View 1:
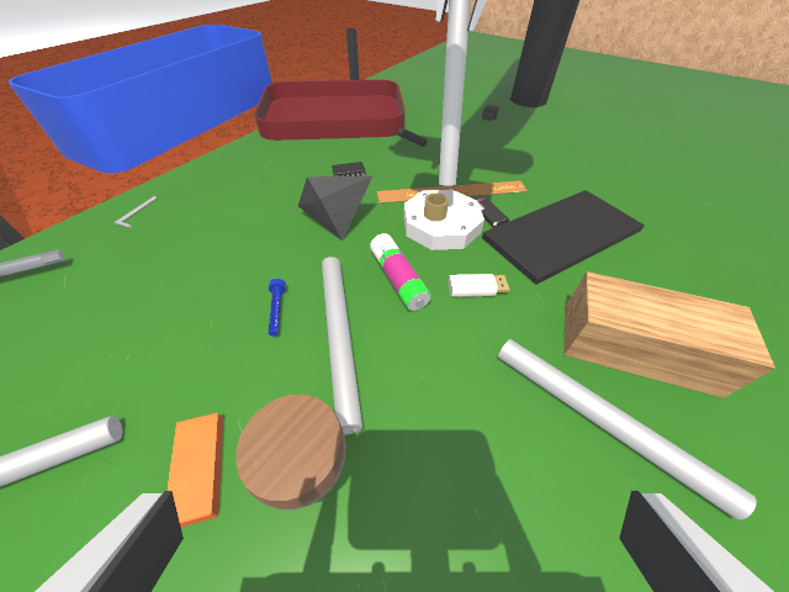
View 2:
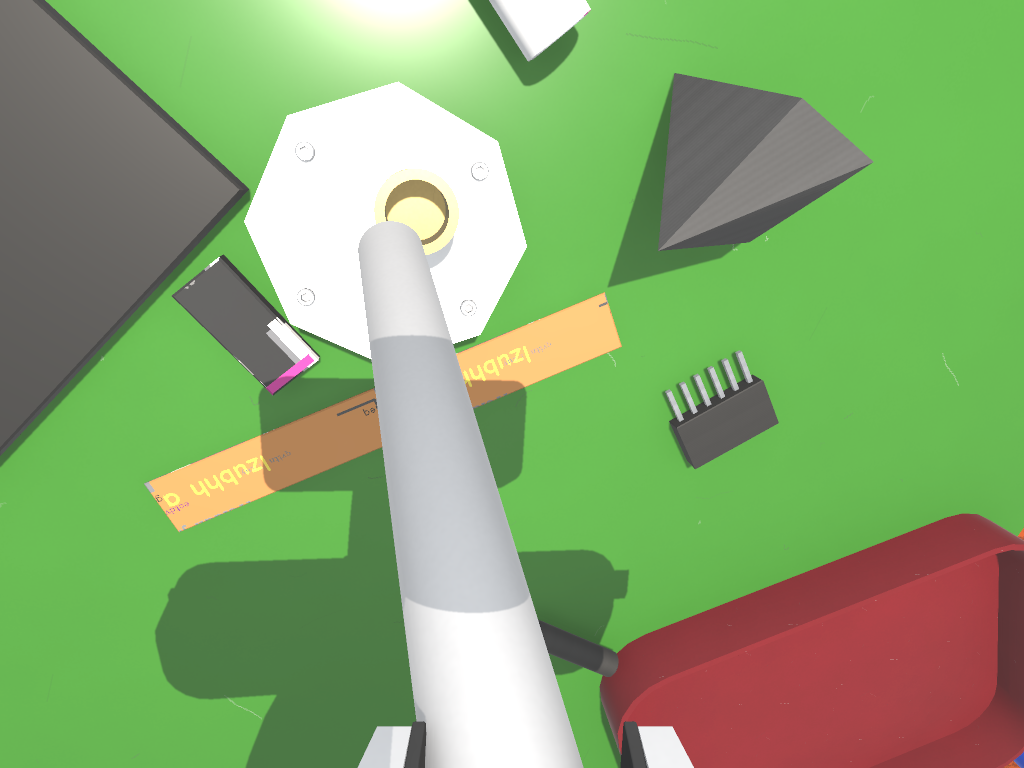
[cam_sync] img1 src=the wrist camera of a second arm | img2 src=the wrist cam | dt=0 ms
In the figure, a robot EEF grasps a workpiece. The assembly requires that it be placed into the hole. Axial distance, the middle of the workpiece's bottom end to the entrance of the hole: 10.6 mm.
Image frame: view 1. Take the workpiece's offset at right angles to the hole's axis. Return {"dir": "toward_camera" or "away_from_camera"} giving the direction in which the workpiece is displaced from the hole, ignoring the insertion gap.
{"dir": "away_from_camera"}

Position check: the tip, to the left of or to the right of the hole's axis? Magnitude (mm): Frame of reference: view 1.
Right, 6.5 mm

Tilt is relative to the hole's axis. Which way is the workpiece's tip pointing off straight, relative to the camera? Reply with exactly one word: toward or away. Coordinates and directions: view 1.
toward

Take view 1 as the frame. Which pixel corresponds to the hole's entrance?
[436, 199]

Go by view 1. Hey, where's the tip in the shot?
[447, 183]

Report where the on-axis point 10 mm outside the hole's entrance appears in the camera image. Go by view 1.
[438, 188]

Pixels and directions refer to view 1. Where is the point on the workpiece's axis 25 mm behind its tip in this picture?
[449, 149]

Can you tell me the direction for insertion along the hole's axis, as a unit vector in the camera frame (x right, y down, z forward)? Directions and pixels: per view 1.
[-0.01, 0.65, 0.76]

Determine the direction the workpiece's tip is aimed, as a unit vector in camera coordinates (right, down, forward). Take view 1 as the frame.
[0.01, 0.87, 0.50]

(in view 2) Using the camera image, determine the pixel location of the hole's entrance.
[417, 213]

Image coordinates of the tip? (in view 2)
[390, 251]

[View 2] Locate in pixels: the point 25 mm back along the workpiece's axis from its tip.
[404, 314]

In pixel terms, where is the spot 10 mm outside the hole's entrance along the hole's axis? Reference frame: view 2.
[418, 216]

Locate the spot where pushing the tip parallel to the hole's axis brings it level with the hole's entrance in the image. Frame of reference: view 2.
[391, 245]

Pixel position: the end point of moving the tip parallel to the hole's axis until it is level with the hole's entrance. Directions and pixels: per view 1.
[445, 195]

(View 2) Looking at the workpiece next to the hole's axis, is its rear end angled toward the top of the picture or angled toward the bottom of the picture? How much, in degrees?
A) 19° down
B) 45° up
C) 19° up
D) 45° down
A

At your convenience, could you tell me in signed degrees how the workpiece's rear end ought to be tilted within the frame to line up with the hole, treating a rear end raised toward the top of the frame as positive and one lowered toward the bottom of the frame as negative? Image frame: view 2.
+19°
